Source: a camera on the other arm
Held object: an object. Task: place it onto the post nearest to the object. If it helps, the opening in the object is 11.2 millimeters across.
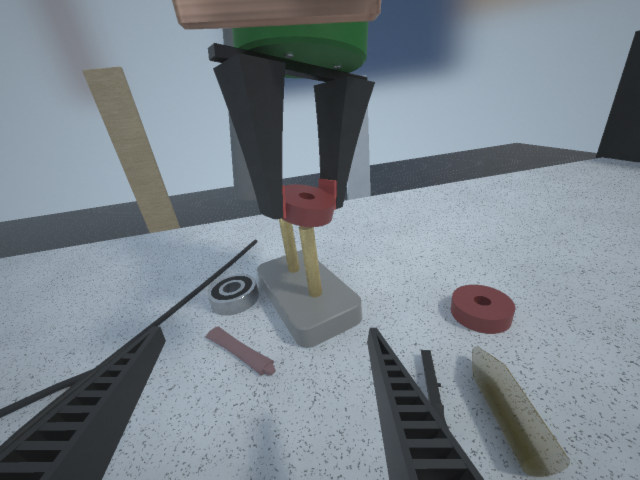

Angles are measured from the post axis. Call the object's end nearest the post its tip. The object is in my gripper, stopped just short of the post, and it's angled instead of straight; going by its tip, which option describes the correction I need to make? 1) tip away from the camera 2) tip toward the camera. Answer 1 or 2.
2
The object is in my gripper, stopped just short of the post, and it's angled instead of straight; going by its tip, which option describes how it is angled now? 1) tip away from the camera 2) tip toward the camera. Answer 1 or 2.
1
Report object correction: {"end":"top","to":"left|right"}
{"end":"top","to":"left"}
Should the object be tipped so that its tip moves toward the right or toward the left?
Its tip should move toward the right.
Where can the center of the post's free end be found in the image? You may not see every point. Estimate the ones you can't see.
(306, 226)
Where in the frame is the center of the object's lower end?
(304, 213)
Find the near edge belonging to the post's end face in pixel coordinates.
(306, 229)
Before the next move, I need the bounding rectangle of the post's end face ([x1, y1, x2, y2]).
[298, 223, 313, 229]
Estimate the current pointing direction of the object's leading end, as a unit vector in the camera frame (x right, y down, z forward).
[-0.18, 0.84, 0.51]
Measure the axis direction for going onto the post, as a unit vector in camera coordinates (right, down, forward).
[0.11, 0.89, 0.44]
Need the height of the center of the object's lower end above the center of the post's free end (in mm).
10.3
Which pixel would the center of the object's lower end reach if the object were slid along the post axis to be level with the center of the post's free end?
(305, 226)
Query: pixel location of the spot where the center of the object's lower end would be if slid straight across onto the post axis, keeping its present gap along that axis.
(304, 213)
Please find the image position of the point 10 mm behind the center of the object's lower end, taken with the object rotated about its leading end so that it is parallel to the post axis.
(302, 199)
